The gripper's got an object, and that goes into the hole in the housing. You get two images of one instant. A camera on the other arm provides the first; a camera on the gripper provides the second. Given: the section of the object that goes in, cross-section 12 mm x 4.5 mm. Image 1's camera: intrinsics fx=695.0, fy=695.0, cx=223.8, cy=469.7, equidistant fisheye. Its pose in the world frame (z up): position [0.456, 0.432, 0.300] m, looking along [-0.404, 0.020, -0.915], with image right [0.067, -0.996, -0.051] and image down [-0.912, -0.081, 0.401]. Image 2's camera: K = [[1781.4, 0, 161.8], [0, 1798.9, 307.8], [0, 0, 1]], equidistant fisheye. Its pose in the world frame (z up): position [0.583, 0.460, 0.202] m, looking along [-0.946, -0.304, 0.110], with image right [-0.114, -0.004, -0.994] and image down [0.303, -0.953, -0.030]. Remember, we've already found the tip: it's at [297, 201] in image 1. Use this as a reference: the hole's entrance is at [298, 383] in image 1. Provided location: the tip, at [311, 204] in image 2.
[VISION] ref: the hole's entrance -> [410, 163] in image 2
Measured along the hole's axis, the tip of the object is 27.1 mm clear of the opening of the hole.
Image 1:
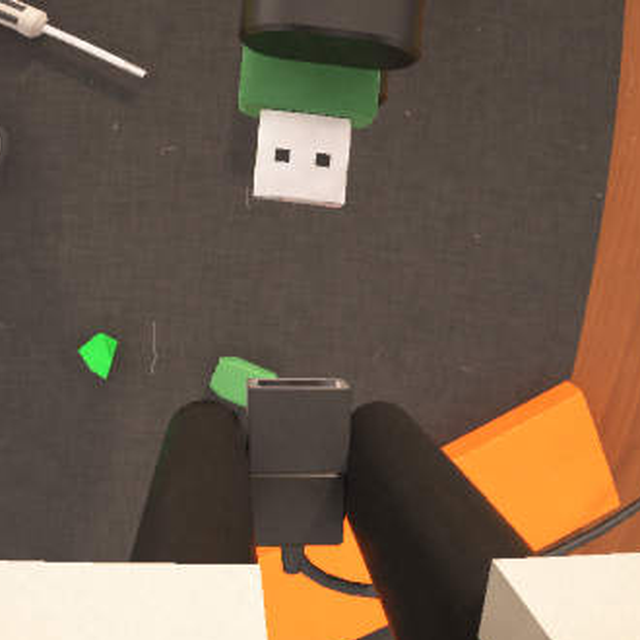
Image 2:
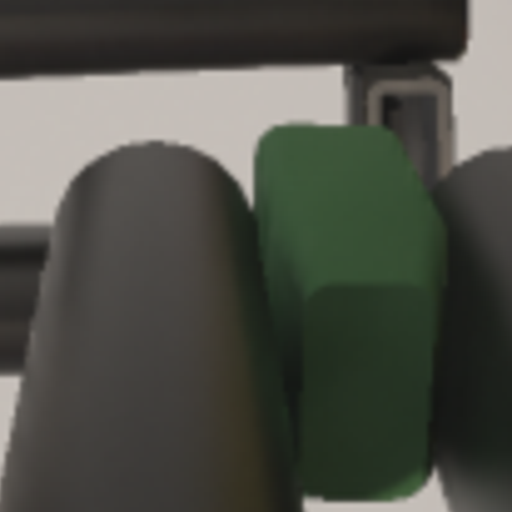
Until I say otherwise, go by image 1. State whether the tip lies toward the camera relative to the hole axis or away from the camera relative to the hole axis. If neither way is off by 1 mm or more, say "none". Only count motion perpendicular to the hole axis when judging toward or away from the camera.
Toward

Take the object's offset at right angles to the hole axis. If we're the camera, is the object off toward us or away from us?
toward us

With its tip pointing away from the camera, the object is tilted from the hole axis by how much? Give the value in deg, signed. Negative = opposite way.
-2

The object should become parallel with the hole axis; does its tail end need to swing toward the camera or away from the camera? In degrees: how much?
Toward, 2°

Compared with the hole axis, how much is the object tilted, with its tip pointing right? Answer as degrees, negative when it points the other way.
-5

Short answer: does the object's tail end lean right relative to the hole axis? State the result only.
Yes

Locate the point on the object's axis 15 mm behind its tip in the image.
[308, 94]

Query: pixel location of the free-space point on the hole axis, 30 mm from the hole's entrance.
[301, 186]

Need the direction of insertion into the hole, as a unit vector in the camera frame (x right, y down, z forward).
[0.00, 0.95, 0.32]

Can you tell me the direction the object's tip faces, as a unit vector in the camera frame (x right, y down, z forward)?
[-0.09, 0.95, 0.30]

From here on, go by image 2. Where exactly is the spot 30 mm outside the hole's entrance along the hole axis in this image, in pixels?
[453, 227]

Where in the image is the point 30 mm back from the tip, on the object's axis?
[351, 342]

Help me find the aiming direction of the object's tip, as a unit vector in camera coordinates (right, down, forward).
[0.00, -0.32, 0.95]

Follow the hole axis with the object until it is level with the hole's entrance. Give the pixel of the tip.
[295, 149]

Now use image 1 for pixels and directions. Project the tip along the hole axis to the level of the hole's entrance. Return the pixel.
[294, 398]

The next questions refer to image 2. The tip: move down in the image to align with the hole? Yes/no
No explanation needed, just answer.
Yes

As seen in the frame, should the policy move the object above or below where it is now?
Below

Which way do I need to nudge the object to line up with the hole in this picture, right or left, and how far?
Right, 10.4 mm

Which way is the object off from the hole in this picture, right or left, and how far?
Left, 10.4 mm
